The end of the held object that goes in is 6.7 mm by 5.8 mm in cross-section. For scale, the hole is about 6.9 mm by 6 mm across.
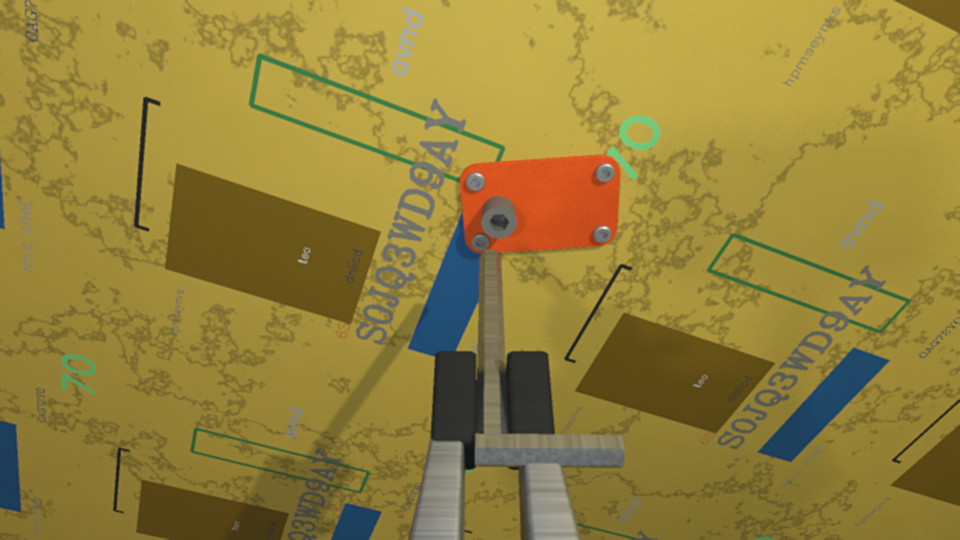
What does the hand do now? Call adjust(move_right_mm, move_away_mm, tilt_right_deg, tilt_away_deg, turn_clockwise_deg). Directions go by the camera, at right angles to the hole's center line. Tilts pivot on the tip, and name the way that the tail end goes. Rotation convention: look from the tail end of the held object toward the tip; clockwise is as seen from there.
adjust(3.3, -2.8, 1, -3, -4)
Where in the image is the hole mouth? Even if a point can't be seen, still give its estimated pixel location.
(499, 222)
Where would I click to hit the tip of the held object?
(490, 256)
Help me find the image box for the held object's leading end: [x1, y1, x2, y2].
[481, 249, 499, 263]
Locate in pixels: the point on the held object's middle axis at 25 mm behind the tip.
(490, 305)
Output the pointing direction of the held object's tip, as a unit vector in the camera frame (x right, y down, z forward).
[0.01, -0.55, 0.84]
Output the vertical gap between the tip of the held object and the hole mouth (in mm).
18.1 mm
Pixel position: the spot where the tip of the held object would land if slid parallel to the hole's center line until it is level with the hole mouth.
(489, 230)
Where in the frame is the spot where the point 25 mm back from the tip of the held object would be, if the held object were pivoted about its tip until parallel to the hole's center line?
(491, 301)
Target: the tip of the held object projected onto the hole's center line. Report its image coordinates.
(500, 248)
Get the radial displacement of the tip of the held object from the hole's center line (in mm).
4.3 mm
